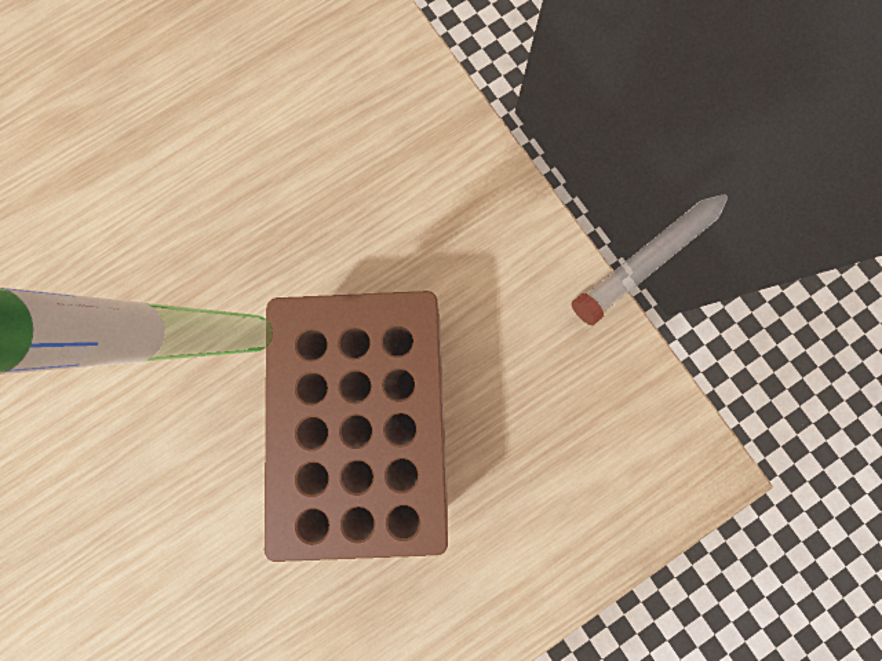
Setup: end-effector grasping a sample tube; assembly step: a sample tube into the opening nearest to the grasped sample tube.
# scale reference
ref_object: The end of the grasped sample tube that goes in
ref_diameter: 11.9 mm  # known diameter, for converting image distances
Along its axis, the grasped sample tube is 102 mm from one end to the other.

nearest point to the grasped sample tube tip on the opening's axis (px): (271, 334)
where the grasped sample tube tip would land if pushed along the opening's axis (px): (299, 343)

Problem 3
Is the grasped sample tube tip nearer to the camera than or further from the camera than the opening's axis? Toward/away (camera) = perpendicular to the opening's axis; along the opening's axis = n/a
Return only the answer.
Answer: further

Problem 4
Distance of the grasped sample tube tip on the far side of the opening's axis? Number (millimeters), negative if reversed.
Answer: 5.1
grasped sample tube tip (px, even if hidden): (255, 333)
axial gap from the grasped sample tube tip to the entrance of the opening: 38.7 mm
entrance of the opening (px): (311, 344)
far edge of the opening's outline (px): (297, 341)
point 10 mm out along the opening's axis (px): (303, 342)

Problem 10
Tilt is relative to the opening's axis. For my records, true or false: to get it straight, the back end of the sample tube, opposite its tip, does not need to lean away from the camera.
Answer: False
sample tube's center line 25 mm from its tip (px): (210, 332)

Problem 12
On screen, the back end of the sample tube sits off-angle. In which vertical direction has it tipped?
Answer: Down
